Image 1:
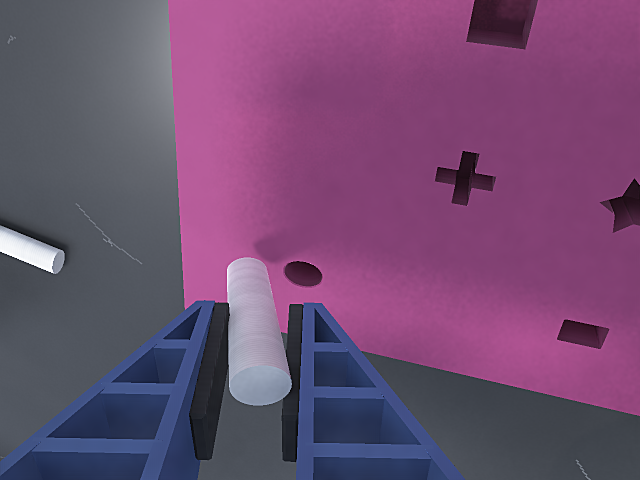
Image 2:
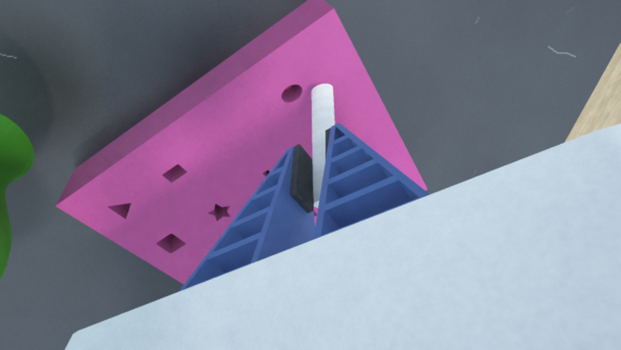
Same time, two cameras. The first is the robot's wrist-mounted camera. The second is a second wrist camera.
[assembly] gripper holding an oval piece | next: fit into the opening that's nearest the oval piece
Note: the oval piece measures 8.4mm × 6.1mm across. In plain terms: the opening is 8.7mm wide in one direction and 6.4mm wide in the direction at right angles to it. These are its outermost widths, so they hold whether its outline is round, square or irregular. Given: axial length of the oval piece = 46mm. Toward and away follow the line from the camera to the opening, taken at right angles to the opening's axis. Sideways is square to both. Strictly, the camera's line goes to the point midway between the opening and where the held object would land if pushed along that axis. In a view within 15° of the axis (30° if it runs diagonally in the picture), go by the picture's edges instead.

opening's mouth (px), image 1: (302, 274)
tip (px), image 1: (247, 271)
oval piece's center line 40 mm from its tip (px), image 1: (258, 364)
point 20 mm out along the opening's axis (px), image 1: (274, 330)
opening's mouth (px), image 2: (291, 93)
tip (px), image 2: (322, 90)
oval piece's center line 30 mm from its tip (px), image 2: (324, 159)
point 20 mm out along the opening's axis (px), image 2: (302, 117)
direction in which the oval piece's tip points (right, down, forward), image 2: [-0.01, -0.88, 0.48]
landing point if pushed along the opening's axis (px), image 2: (317, 83)
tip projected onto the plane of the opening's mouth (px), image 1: (257, 255)

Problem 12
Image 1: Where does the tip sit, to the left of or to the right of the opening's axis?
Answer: left

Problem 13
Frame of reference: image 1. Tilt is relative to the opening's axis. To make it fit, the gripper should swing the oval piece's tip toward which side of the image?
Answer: Right

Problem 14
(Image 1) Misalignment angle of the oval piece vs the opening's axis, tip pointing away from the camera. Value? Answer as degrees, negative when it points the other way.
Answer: +23

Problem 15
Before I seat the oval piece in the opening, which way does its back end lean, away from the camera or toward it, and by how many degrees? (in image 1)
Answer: Toward the camera, by 23 degrees.
